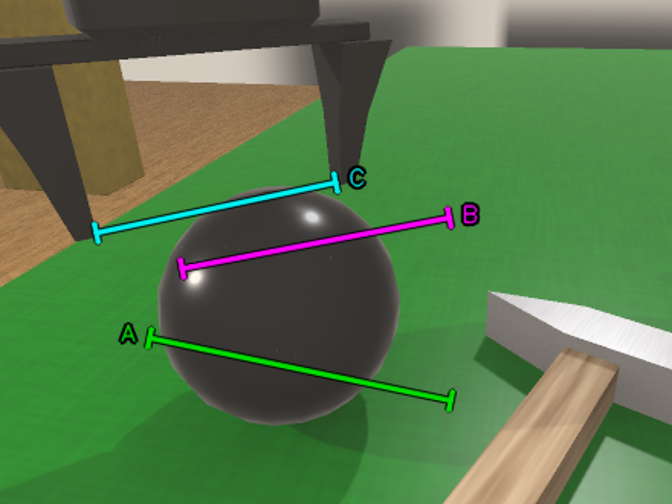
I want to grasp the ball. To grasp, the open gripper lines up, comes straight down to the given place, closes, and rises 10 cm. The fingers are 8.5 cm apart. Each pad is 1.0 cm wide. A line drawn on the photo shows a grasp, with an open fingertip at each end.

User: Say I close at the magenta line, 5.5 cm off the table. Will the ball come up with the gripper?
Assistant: No
